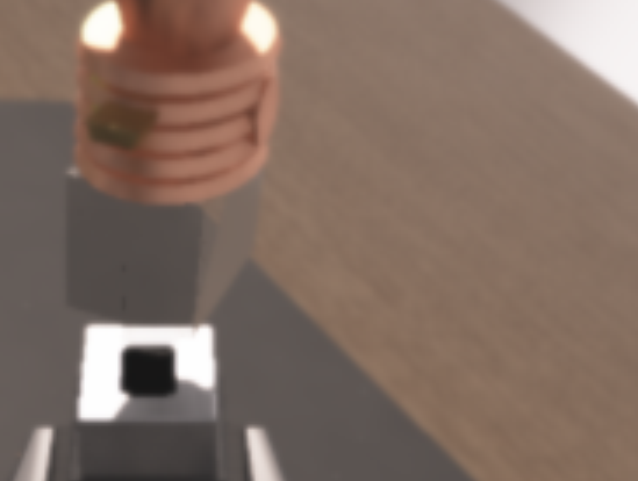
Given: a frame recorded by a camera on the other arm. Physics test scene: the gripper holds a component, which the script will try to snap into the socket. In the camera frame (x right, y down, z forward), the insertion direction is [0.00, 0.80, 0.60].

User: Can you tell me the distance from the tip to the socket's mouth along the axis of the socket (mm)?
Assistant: 5 mm

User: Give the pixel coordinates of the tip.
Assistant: (160, 328)

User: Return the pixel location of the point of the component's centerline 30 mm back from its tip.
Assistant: (179, 52)

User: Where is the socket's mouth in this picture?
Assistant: (148, 369)

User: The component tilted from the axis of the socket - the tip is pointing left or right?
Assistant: Left

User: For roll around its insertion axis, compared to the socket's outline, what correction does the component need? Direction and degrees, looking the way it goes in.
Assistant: Counterclockwise 21°

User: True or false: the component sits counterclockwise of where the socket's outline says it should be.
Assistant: False.

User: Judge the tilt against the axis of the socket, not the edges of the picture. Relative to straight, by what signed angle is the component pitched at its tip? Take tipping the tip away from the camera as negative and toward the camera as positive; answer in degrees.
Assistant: -3°

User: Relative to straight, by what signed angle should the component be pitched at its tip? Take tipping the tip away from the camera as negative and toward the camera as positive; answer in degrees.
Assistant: +3°

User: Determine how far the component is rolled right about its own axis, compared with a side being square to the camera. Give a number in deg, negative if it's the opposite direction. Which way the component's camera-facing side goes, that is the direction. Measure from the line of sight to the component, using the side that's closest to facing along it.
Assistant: -19

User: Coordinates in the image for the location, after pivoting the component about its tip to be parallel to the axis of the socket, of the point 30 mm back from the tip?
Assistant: (158, 45)

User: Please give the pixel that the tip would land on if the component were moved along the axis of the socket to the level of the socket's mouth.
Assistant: (160, 371)

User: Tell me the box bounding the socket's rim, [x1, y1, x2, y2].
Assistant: [119, 345, 174, 394]

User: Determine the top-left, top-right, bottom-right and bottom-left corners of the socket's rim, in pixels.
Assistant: (122, 345), (174, 345), (174, 394), (119, 394)
